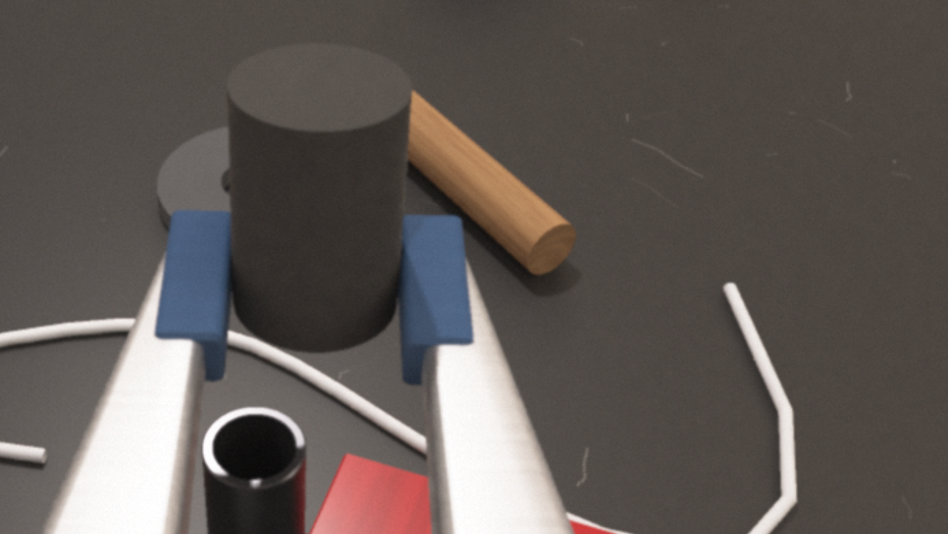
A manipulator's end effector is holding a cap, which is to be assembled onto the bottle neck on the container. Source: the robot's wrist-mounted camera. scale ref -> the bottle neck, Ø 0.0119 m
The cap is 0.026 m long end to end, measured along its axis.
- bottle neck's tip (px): (254, 445)
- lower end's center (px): (315, 301)
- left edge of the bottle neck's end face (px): (201, 446)
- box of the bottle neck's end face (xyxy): [201, 406, 306, 488]
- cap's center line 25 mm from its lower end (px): (319, 95)
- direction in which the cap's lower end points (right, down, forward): [-0.03, 0.82, 0.57]
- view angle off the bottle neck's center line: 40°
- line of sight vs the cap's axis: 52°
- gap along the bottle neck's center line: 0.0177 m
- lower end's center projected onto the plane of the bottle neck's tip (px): (312, 411)
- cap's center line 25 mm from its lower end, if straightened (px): (319, 109)
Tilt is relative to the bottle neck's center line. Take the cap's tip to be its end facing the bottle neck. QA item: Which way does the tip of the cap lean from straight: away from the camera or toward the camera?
The tip leans 5° toward the camera.
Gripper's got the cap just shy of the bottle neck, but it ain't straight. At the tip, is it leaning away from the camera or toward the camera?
Toward
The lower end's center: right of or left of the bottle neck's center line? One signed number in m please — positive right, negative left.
+0.0067
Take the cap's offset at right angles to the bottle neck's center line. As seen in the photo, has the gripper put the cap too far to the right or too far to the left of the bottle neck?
It has put it too far to the right.
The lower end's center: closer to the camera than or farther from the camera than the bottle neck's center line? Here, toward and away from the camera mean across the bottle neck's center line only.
farther
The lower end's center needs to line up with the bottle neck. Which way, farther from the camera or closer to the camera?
closer
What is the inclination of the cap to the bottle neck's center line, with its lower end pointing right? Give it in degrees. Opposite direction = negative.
0
